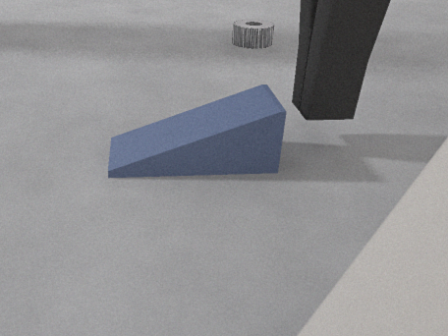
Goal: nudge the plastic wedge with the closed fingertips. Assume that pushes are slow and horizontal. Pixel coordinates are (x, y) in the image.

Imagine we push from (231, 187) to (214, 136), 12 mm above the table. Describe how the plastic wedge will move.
It slides along with almost no turn.
